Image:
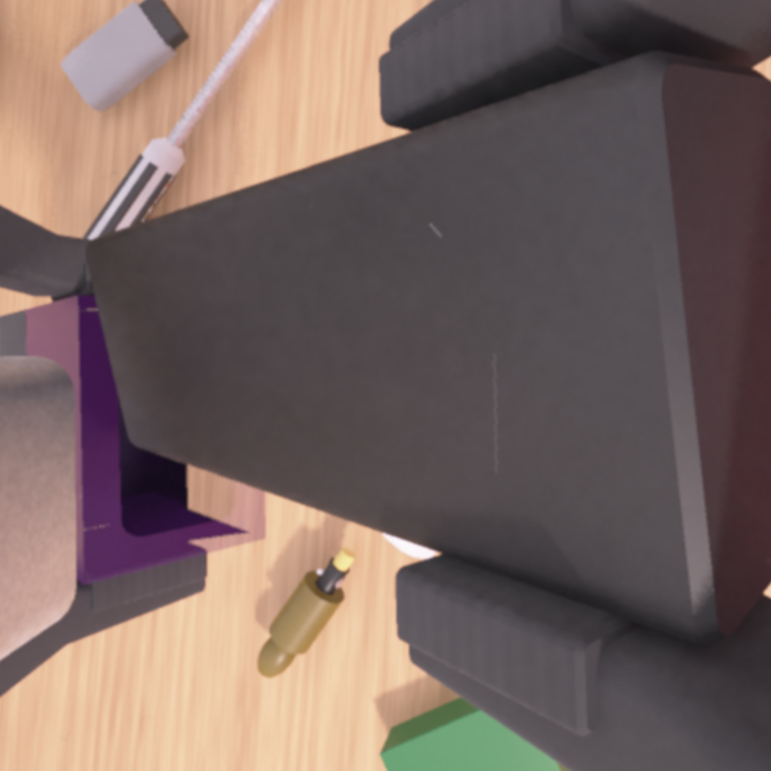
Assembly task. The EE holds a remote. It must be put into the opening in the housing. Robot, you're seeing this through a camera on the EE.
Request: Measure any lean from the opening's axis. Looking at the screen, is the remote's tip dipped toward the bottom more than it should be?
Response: No
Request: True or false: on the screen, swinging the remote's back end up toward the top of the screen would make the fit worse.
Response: False
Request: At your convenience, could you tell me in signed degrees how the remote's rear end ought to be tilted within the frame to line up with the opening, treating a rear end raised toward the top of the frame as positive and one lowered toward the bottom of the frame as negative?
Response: +2°
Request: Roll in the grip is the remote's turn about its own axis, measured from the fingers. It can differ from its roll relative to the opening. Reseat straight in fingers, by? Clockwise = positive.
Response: +11°
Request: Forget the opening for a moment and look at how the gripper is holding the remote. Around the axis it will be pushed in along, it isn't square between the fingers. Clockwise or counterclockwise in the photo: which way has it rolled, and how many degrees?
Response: counterclockwise, 11 degrees
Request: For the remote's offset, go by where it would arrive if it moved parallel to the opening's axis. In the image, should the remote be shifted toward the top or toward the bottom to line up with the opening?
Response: Toward the bottom
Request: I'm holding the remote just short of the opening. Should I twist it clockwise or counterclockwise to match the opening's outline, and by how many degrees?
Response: Clockwise, 11 degrees.
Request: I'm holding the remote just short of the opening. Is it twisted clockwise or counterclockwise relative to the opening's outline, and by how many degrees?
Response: Counterclockwise, 11 degrees.
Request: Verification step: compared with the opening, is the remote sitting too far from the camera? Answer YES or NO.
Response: NO
